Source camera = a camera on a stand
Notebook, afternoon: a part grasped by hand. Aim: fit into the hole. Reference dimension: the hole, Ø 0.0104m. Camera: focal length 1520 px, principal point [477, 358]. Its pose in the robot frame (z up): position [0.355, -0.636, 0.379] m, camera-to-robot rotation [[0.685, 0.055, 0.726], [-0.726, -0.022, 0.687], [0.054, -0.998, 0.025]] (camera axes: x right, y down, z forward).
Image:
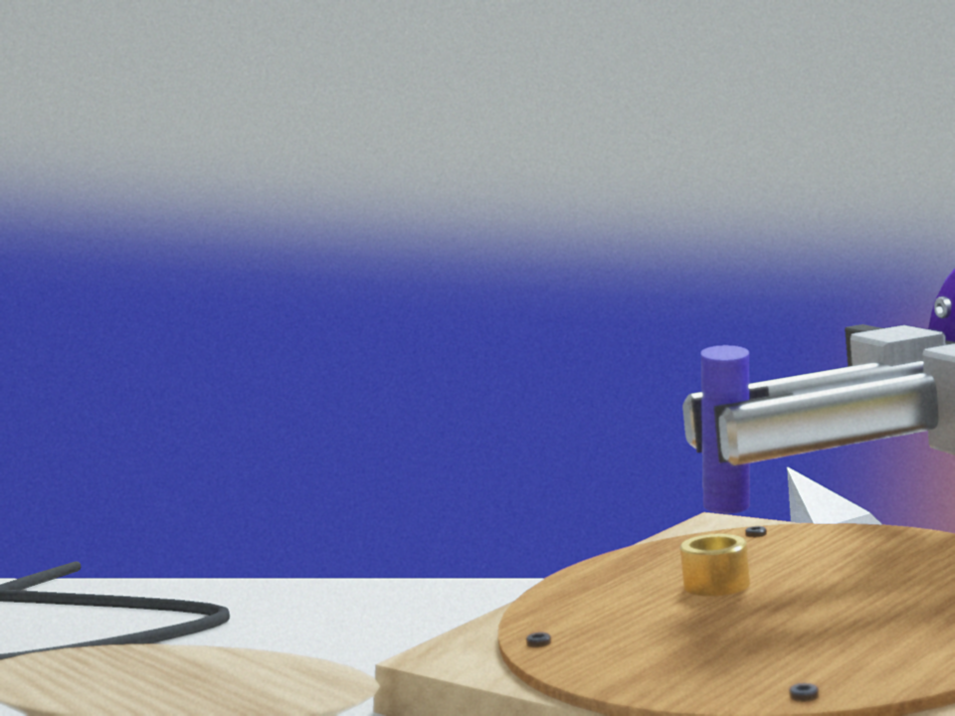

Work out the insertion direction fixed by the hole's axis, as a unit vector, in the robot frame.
[0.25, 0.00, -0.97]
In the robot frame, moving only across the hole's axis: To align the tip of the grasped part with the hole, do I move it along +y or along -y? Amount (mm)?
+y, 1.8 mm
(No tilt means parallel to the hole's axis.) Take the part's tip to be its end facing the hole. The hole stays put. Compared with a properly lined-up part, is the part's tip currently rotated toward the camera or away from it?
The tip is rotated 8° away from the camera.
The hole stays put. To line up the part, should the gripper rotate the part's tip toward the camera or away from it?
Rotate the tip 8° toward the camera.
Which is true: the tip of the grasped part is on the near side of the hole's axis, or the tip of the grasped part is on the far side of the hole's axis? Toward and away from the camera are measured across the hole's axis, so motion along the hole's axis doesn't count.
Far side
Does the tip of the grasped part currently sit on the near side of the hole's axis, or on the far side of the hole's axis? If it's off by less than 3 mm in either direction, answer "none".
none
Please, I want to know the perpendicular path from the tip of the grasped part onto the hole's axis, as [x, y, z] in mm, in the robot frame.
[-3.6, 1.8, -0.9]
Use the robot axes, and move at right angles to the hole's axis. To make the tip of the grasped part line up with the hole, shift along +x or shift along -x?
-x
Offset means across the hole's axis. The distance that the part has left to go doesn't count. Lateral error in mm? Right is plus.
3.7 mm
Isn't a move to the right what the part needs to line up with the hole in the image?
No
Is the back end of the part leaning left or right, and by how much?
Right, 4°
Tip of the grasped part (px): [726, 504]
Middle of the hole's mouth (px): [712, 543]
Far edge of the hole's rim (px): [712, 536]
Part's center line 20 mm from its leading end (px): [725, 418]
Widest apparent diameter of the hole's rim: 48 px
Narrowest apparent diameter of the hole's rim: 14 px
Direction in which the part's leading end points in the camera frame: [0.06, 0.95, 0.30]
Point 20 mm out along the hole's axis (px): [704, 454]
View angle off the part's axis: 67°
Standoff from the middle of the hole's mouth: 7.8 mm
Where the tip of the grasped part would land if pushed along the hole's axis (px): [729, 539]
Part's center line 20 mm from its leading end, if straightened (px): [718, 415]
